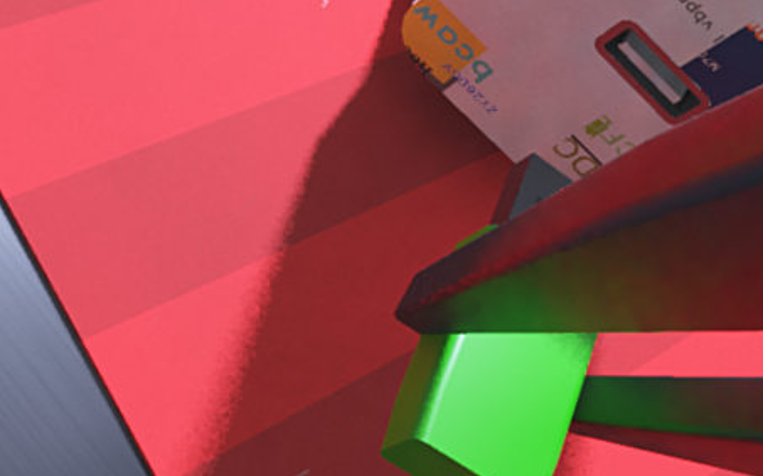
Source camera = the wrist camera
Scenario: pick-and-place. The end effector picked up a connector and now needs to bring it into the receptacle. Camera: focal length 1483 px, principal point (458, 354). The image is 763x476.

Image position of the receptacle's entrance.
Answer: (652, 74)
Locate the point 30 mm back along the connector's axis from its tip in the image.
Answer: (483, 411)
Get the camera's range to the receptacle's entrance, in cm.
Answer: 17.7 cm
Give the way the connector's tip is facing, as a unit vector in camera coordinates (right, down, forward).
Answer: [0.30, -0.82, 0.49]
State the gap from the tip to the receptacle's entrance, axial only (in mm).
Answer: 17.8 mm
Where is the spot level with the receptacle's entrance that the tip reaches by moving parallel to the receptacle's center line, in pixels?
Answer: (622, 90)
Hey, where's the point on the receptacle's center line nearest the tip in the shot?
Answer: (593, 173)
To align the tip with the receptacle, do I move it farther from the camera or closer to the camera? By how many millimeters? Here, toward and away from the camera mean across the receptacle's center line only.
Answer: closer, 4.7 mm
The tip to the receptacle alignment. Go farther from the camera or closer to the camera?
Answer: closer
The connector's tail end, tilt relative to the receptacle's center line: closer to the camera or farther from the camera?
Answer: farther
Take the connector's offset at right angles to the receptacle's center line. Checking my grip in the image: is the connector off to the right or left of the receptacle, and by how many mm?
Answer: Left, 2.0 mm
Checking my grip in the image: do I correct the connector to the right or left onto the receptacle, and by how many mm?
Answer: Right, 2.0 mm
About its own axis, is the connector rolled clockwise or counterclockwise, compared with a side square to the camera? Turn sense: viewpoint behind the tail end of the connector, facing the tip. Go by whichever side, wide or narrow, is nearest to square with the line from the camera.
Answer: clockwise
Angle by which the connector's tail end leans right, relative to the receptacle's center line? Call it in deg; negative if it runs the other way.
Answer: 10
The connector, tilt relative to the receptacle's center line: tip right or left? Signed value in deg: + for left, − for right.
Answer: 10
